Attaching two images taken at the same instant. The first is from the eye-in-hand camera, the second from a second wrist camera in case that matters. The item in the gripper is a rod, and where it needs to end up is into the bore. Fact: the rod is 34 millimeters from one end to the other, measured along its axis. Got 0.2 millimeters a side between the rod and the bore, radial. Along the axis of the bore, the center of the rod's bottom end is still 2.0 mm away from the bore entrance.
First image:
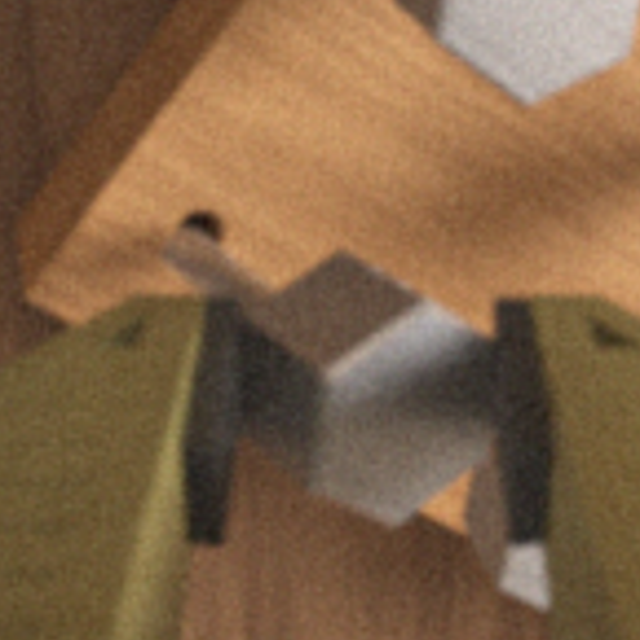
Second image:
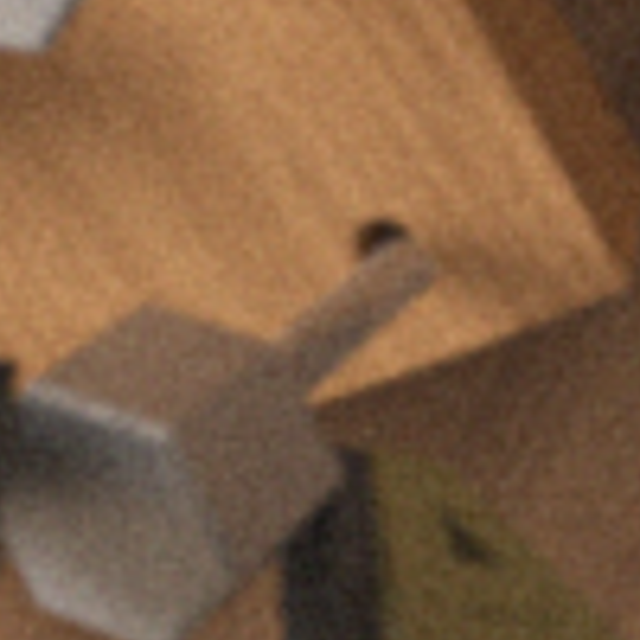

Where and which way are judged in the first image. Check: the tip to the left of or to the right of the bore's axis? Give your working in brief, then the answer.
Tip at (183, 250), bore at (200, 232)
Gap along the axis ≈ 2.0 mm
Pushed straight in, it lands at (179, 240)
Its miss has a component of 22.6 px left
Scale that way ≈ 11.64 px/mm
Offset = 22.6 / 11.64 = 1.9 mm
=> Left

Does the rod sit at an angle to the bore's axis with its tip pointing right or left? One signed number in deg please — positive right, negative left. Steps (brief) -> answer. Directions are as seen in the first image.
Tip at (183, 250)
30 mm back along its center line: (377, 394)
If it were straight, that would be at (255, 438)
The difference has a component of 130.1 px right
At about 14.77 px/mm, that's 130.1 / 14.77 = 8.8 mm
Its back end leans asin(8.8 / 30) = 17° that way, so its tip points left
=> -17
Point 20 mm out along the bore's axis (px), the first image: (247, 343)
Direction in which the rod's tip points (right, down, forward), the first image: [-0.54, -0.25, 0.80]
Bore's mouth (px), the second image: (383, 246)
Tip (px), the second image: (407, 267)
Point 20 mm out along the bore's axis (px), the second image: (313, 420)
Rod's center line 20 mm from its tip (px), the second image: (242, 406)
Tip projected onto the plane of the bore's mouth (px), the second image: (413, 251)

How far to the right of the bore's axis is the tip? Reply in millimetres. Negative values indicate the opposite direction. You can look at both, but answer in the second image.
1.9

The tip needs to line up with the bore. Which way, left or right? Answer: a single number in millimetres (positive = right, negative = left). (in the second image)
-1.9
